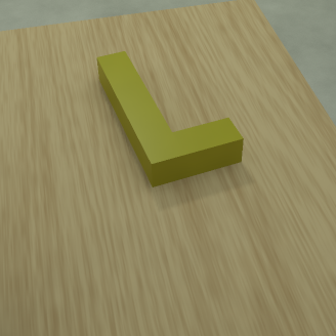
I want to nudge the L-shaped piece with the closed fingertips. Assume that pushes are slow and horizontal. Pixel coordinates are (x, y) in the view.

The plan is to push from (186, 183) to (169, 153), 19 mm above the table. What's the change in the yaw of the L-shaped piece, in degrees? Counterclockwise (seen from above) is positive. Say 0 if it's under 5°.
0
